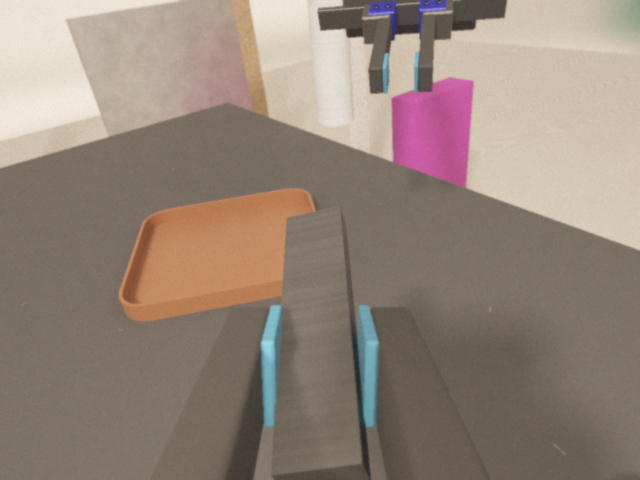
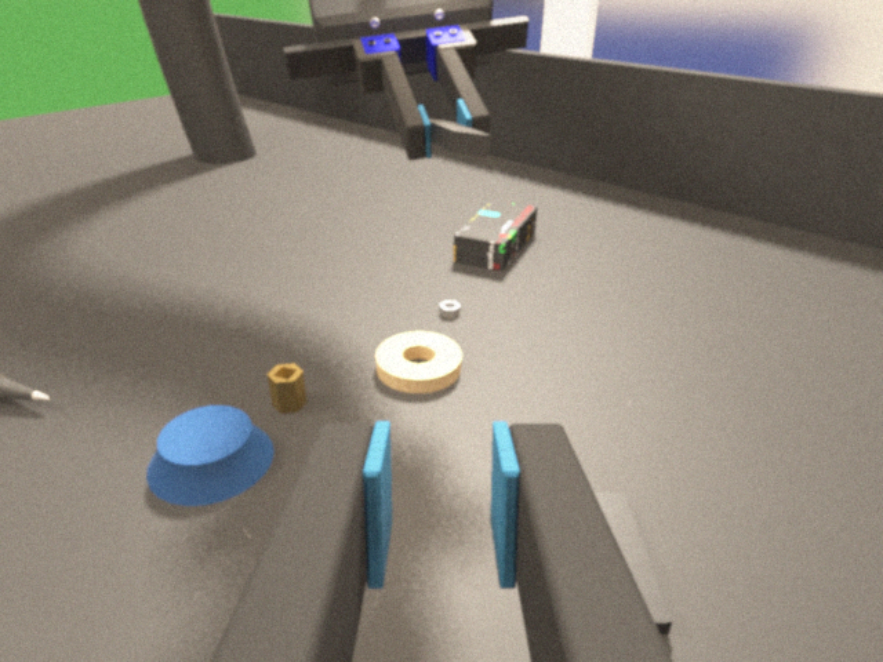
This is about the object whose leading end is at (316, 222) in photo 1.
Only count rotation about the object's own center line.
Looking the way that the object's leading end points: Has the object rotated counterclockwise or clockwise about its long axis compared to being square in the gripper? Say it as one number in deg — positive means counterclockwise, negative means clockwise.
15

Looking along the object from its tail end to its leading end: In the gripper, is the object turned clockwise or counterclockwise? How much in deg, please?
15° counterclockwise
